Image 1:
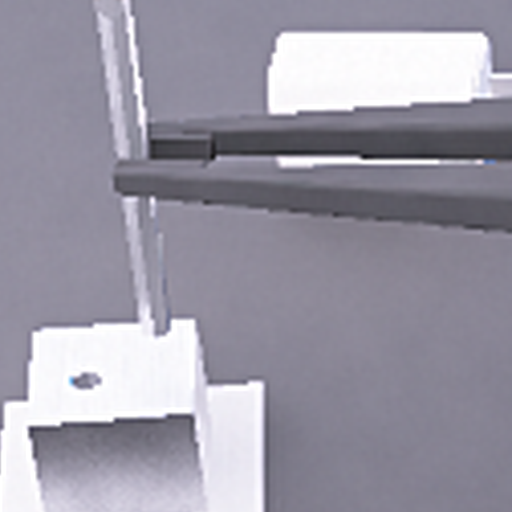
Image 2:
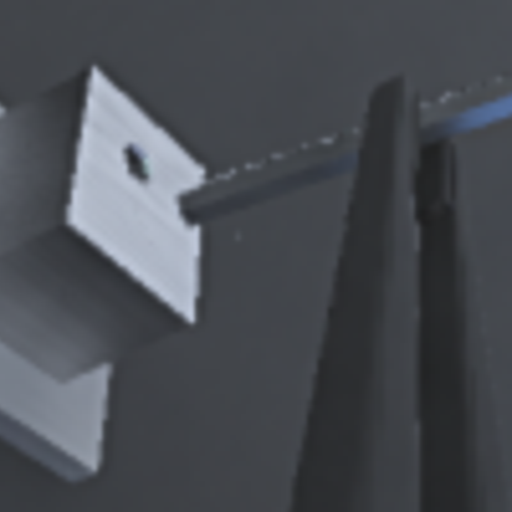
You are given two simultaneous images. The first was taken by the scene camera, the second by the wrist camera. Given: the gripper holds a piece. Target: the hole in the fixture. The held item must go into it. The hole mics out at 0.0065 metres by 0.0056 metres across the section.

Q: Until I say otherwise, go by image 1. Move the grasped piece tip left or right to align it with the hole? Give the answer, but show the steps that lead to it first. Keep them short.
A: Tip at (157, 332), hole at (86, 378)
Gap along the axis ≈ 10.3 mm
Pushed straight in, it lands at (163, 373)
Its miss has a component of 76.9 px right
Scale that way ≈ 5.08 px/mm
Offset = 76.9 / 5.08 = 15.1 mm
=> Left

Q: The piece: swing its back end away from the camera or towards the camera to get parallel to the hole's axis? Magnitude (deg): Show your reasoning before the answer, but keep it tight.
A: If it were straight, the piece would be seen about 52° from end-on
It's seen about 60° from end-on
Its back end leans 60 - 52 = 8° away from the camera, so its tip points towards the camera
=> Towards, 8°

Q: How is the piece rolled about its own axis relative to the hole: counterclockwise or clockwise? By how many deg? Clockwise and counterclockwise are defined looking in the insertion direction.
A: Hard to tell from this view: probably between 18° clockwise and 21° counterclockwise. I'd look again from closer, or from another side.

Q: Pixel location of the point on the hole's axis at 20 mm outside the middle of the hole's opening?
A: (71, 297)

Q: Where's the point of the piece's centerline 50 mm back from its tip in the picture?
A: (125, 99)

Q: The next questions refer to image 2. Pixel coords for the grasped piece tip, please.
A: (184, 209)

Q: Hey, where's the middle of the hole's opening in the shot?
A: (139, 164)

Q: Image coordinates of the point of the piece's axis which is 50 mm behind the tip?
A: (496, 98)

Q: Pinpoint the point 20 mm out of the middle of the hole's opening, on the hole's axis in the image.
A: (242, 112)

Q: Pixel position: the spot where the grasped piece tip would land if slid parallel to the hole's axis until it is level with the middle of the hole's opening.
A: (128, 236)

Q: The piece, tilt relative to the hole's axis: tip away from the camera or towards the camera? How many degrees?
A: Towards, 4°

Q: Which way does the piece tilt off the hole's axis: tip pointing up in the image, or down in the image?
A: Up

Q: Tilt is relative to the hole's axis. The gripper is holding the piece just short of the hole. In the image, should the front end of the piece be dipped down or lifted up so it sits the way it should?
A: down
